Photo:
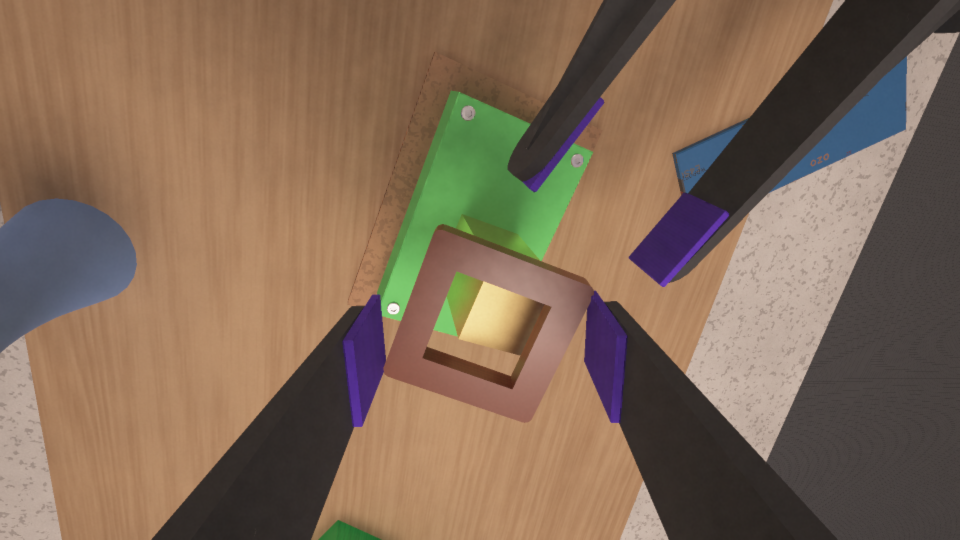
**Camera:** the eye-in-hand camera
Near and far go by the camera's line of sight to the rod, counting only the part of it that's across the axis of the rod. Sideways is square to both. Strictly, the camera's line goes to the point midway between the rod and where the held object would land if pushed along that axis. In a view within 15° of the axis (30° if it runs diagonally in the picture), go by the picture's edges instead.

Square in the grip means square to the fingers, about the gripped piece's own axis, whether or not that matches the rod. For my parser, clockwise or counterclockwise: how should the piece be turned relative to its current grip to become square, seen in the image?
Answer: counterclockwise
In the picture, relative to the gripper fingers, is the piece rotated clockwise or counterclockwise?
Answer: It's rotated clockwise.
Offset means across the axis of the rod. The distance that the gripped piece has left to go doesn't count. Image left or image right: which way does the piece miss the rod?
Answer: Image left
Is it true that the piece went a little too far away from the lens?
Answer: No
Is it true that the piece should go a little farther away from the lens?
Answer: Yes
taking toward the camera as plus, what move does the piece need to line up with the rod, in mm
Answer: -4.5 mm
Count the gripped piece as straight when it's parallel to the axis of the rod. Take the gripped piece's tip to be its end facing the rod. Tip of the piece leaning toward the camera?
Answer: No
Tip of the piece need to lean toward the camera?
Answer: Yes
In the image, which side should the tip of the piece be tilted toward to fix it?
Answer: Left
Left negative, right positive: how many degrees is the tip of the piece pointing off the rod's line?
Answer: 7.9°
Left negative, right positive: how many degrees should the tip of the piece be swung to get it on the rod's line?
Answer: -7.9°
